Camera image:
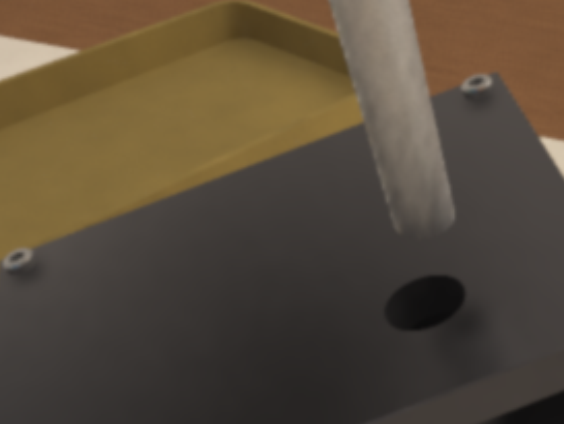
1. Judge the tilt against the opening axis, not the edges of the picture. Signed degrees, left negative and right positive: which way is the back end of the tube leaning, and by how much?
+5°
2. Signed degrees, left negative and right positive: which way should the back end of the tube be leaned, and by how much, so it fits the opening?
-5°
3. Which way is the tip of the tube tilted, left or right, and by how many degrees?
Left, 5 degrees
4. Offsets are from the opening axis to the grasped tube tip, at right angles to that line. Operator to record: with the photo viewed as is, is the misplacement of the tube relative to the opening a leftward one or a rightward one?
Rightward
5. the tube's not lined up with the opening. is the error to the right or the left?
to the right
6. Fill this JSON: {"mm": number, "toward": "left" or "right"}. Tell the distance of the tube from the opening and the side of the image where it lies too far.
{"mm": 4.9, "toward": "right"}
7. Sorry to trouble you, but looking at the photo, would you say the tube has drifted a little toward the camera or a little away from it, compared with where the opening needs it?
away
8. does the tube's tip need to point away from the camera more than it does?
no
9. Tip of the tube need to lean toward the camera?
Yes
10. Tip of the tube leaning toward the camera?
No
